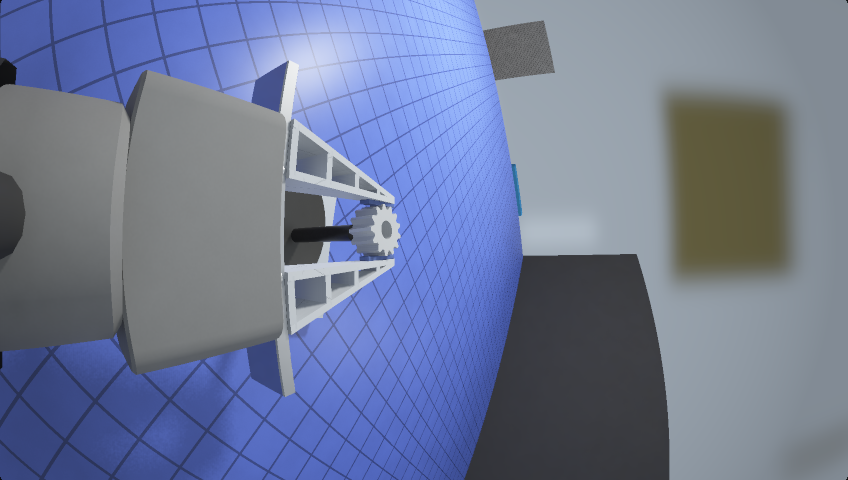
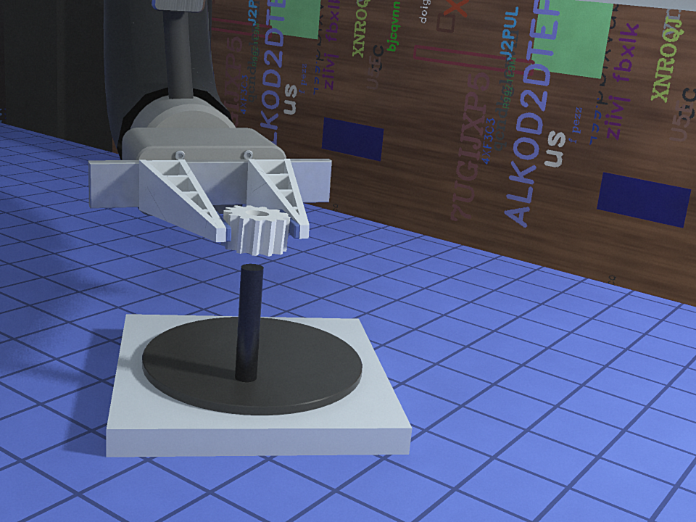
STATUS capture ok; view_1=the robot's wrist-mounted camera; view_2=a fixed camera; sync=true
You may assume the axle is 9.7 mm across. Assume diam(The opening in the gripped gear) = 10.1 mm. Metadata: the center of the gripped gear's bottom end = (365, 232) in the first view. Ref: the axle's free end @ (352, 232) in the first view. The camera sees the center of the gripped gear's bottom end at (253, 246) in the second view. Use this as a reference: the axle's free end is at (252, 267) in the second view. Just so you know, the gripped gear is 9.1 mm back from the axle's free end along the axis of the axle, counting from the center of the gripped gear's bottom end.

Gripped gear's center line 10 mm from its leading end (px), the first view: (379, 230)
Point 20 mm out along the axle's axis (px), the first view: (381, 231)
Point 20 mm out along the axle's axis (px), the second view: (255, 221)
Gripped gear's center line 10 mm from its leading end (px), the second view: (256, 223)
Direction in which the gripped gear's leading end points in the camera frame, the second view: [-0.13, 0.96, 0.26]
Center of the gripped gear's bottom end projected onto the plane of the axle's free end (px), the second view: (252, 267)
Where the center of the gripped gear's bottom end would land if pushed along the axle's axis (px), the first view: (353, 232)

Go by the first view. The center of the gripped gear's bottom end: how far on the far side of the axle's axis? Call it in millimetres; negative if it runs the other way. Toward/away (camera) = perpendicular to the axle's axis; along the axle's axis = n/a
0

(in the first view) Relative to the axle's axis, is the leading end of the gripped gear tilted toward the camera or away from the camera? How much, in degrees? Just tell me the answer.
1.1° away

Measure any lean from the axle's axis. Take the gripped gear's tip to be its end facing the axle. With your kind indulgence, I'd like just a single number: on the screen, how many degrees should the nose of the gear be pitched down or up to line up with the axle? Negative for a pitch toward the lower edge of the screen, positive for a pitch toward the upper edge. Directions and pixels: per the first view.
+3.0°

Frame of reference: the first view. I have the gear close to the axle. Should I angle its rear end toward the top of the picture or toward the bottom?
Bottom
